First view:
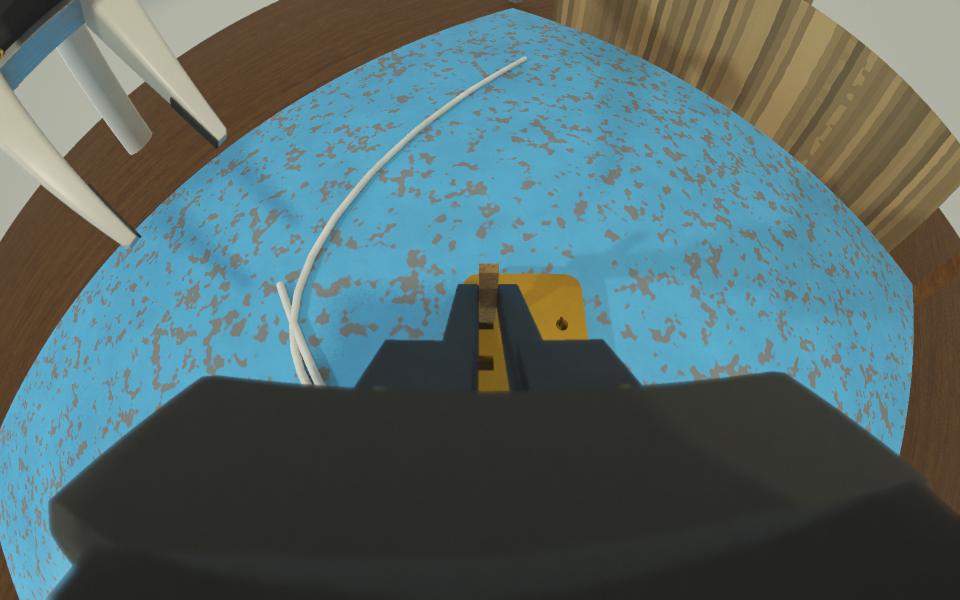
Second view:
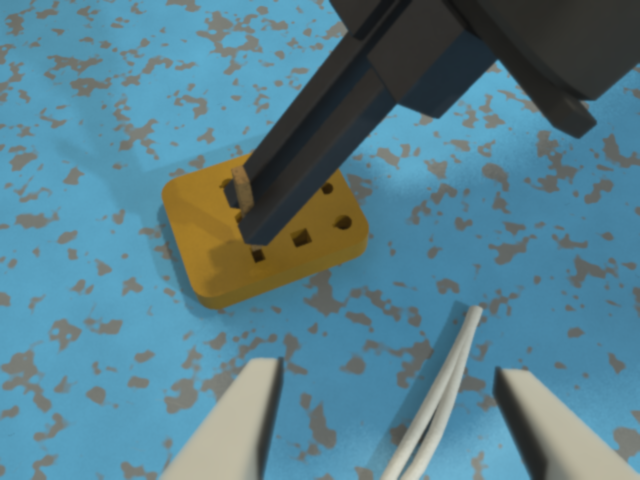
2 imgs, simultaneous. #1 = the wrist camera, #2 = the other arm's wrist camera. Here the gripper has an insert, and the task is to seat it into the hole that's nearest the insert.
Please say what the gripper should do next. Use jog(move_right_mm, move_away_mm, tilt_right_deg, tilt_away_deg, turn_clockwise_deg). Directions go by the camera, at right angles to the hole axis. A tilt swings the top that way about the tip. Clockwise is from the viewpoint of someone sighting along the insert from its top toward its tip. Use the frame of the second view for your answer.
jog(0.1, -0.6, 0, 0, 0)

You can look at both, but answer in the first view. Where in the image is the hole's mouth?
(485, 325)

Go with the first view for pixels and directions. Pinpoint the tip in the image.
(487, 318)

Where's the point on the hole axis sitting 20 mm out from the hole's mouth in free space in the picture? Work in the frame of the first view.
(486, 308)

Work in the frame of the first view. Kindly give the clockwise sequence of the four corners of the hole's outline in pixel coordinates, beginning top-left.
(477, 320), (493, 320), (493, 329), (477, 329)

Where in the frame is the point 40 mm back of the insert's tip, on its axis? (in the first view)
(488, 276)

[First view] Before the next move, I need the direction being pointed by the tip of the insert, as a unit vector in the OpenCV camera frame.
[0.01, 0.44, 0.90]

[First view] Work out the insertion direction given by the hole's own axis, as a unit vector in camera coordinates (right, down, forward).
[0.00, 0.44, 0.90]

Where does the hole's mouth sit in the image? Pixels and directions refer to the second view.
(257, 253)

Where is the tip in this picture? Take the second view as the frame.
(254, 242)

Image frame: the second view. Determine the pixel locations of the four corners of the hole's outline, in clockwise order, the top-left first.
(248, 247), (259, 244), (265, 259), (255, 263)

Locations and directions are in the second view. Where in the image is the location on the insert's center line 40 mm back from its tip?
(242, 185)

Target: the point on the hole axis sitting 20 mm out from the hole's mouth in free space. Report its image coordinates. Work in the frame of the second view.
(251, 228)

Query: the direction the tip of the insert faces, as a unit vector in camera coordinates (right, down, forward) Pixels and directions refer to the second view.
[0.01, 0.50, 0.87]

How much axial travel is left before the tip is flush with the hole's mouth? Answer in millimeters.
8.4 mm

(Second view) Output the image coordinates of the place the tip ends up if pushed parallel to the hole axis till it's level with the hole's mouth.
(256, 252)

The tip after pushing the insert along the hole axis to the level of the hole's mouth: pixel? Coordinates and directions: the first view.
(486, 325)

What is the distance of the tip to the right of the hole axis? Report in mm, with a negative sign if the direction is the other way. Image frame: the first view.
0.6

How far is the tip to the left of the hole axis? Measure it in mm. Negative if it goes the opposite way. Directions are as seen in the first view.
-0.6
